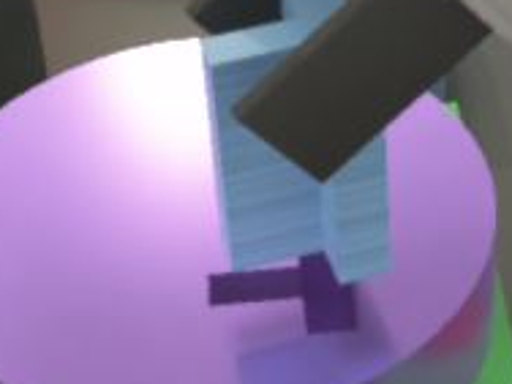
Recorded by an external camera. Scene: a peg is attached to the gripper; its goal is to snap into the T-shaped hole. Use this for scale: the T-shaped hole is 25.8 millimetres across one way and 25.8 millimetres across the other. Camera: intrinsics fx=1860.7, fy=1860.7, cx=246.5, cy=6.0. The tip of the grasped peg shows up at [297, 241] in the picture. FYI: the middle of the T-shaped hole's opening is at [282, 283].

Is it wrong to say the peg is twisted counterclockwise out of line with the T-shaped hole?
No
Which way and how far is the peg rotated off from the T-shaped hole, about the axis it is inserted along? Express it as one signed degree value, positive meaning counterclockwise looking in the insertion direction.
+13°
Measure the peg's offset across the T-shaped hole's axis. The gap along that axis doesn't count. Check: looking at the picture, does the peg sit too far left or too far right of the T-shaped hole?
Too far right
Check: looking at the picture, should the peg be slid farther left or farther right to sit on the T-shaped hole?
Farther left
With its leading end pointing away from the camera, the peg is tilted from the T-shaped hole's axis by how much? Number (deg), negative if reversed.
0
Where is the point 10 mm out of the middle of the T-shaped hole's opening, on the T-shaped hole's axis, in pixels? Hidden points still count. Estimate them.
[278, 240]
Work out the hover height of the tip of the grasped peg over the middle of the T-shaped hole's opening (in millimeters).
9.3 mm
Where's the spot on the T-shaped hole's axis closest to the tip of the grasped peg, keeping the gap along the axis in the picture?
[278, 243]
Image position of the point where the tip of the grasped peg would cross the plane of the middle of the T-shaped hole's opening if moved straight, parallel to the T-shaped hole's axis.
[300, 282]
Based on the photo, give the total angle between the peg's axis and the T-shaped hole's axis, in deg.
0 degrees
